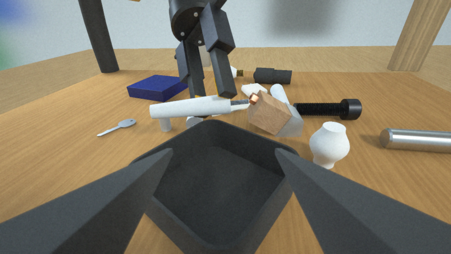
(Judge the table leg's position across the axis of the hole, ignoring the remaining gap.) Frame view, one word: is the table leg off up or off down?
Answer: down

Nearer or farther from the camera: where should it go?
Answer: farther

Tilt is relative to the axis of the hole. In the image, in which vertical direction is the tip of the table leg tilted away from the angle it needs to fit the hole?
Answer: Up

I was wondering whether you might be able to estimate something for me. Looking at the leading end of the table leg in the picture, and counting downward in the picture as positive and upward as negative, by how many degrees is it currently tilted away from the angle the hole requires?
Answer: -33°
